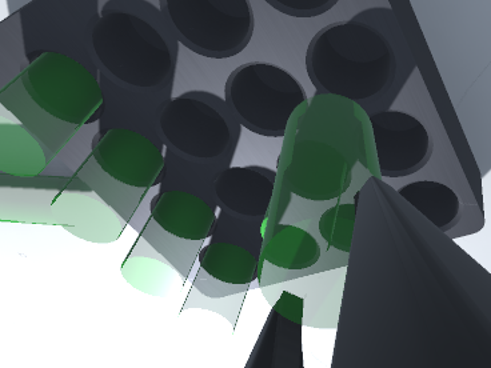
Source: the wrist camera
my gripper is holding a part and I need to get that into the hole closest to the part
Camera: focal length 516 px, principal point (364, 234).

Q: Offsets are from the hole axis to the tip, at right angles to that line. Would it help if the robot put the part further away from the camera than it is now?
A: No
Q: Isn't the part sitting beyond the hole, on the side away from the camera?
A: Yes
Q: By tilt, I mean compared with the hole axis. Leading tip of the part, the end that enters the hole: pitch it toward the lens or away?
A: Toward the lens
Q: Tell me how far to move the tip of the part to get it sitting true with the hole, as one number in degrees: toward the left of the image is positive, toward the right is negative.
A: -6°
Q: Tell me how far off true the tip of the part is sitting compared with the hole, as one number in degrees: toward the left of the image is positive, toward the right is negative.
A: 6°
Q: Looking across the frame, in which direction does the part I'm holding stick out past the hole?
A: To the left.
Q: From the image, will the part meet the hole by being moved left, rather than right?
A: No
